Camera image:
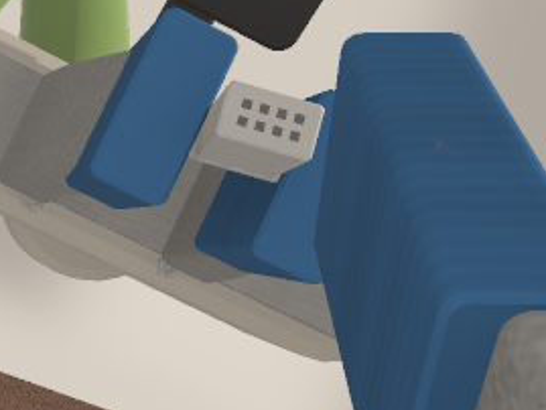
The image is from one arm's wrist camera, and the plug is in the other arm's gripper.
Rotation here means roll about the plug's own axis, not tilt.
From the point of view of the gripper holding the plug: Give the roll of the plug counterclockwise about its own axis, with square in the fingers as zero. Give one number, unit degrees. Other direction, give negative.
-10
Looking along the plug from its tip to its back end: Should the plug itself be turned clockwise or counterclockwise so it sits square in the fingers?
Clockwise
